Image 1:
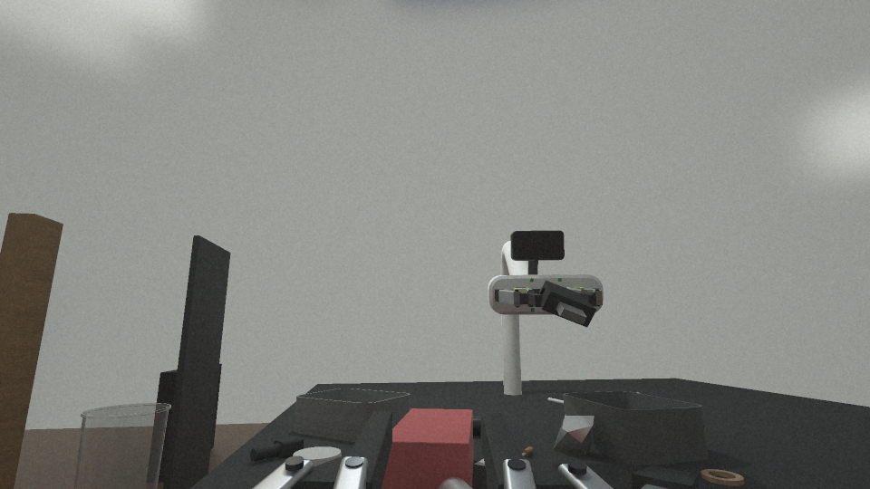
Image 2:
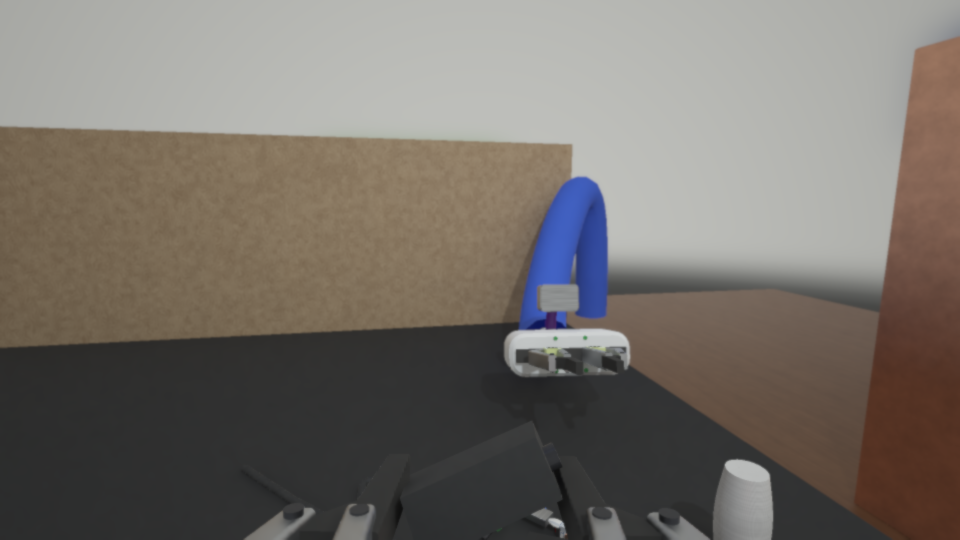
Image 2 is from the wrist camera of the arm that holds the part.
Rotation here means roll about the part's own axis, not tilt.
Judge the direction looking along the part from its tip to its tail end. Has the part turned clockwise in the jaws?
yes
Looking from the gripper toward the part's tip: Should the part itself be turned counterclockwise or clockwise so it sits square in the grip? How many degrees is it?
23 deg clockwise
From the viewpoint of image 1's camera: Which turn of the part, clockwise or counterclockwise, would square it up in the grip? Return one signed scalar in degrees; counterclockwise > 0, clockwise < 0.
23
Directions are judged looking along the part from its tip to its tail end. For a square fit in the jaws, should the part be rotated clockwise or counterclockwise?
counterclockwise
